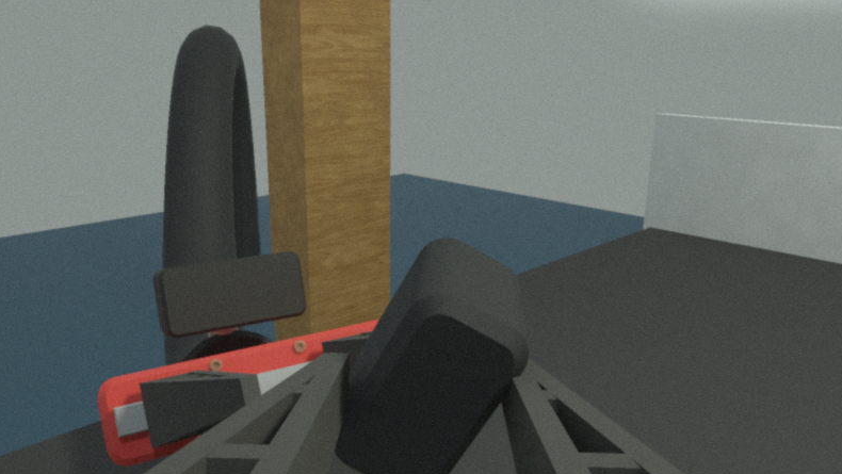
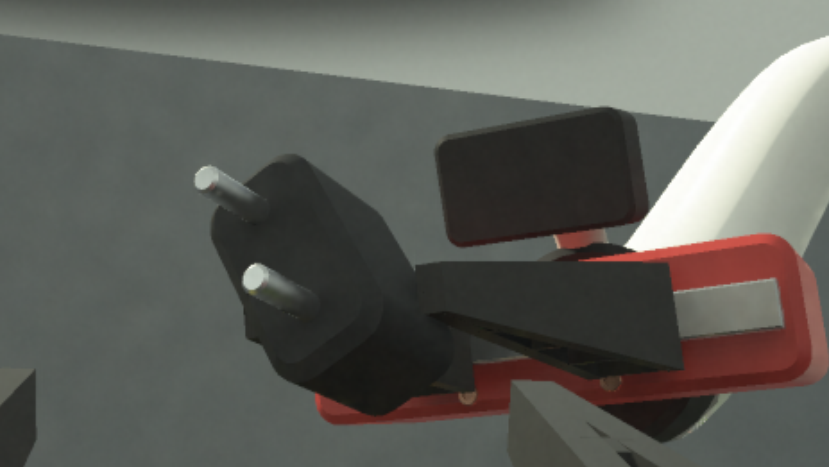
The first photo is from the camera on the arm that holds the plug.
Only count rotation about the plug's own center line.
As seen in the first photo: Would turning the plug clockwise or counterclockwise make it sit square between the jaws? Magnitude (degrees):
28° counterclockwise
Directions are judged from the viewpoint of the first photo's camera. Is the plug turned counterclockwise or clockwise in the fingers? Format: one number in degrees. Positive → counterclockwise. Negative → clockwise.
-28
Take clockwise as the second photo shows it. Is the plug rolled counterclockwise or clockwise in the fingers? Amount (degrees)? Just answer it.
28° counterclockwise
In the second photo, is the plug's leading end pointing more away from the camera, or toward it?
Toward
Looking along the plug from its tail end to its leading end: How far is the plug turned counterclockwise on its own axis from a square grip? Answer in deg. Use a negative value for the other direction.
-28
